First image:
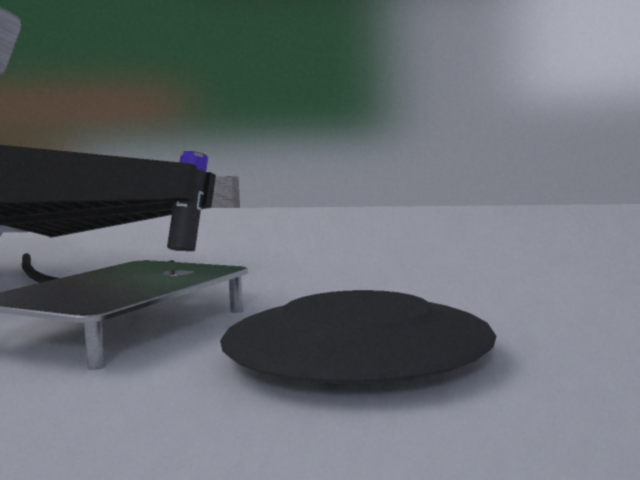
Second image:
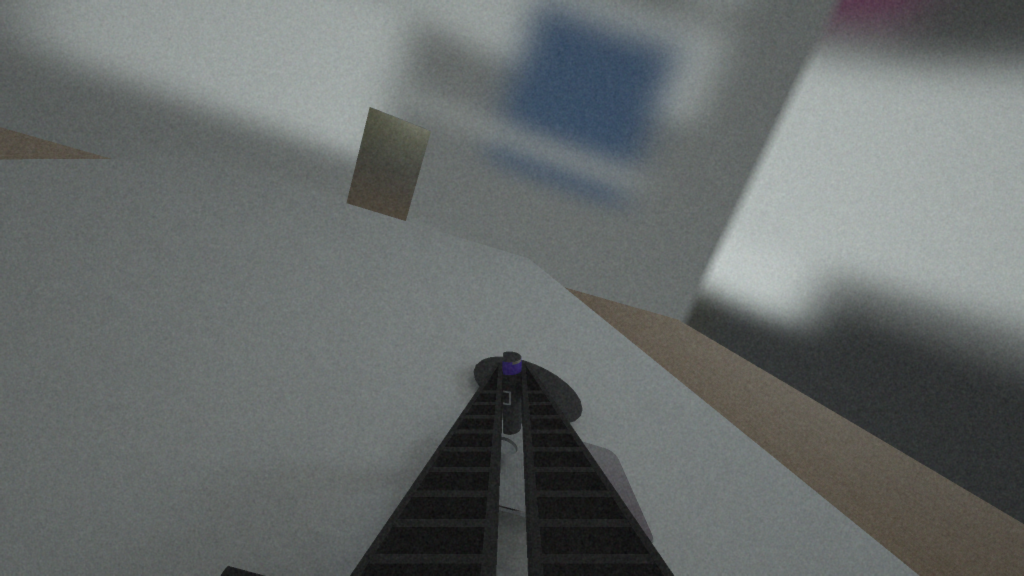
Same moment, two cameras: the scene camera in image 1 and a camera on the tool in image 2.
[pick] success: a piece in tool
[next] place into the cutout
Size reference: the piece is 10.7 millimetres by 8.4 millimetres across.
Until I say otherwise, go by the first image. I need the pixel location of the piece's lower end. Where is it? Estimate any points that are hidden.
(180, 249)

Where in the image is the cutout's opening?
(178, 272)

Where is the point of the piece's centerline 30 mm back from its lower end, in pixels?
(192, 173)

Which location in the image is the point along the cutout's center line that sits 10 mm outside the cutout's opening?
(176, 246)

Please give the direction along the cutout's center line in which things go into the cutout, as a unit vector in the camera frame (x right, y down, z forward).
[0.03, 0.99, 0.14]

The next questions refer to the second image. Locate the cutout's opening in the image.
(505, 445)

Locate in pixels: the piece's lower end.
(509, 428)

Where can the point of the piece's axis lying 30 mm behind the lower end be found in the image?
(509, 371)

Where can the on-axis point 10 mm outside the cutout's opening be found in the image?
(512, 427)

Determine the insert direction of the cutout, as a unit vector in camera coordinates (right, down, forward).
[-0.33, 0.92, 0.22]

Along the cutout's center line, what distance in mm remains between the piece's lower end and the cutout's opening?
8.5 mm

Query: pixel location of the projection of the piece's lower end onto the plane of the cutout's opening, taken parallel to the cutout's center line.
(503, 443)

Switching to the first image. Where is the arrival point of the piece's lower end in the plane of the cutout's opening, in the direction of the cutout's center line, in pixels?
(182, 272)

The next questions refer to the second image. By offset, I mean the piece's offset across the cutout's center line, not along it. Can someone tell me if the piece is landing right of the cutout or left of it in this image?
It's landing left of it.

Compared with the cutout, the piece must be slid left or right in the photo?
Right

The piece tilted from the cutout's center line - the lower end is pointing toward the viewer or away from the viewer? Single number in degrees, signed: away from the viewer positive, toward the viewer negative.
+6

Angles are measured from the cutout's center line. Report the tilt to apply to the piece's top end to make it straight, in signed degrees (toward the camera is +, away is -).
-6°

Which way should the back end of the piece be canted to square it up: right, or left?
It should be canted right.

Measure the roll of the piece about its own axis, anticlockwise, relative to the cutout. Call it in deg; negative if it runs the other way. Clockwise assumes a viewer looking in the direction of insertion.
-2

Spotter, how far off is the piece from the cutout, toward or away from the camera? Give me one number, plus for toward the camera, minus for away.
-1.2 mm

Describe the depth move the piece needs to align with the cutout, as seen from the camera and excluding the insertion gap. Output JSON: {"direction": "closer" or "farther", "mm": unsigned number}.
{"direction": "closer", "mm": 1.2}
